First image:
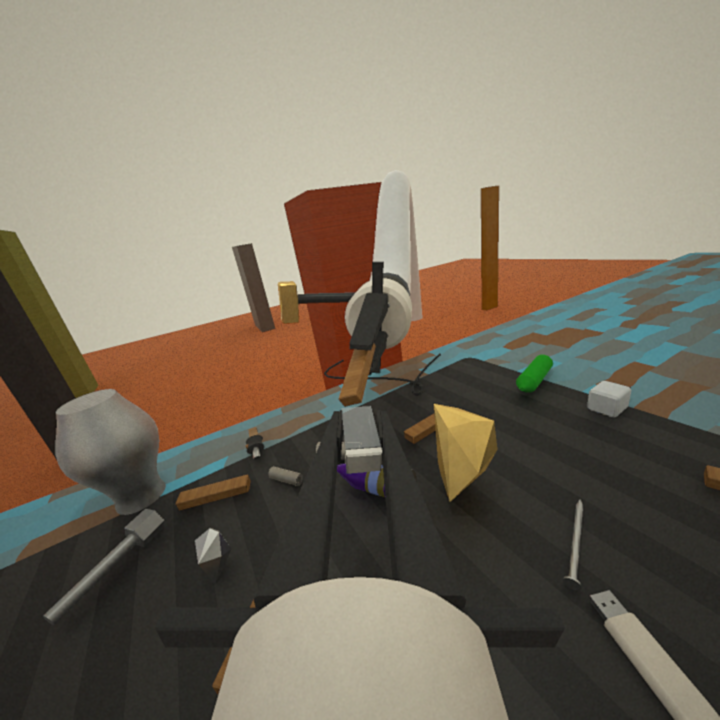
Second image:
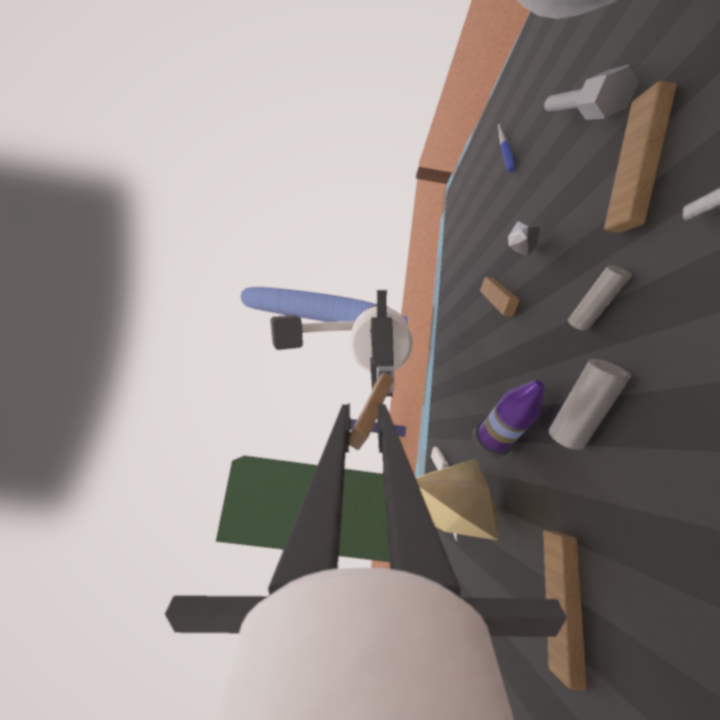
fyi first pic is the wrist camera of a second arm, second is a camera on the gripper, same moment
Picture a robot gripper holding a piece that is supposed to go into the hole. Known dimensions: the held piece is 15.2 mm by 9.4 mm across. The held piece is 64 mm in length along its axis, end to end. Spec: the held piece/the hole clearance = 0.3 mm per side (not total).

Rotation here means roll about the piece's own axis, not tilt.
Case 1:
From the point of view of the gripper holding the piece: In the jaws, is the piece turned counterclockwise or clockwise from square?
clockwise

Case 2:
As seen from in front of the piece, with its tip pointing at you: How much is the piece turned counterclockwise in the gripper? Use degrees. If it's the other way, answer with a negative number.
+27

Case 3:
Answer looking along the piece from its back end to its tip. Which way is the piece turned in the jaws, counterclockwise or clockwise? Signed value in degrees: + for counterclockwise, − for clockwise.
-27
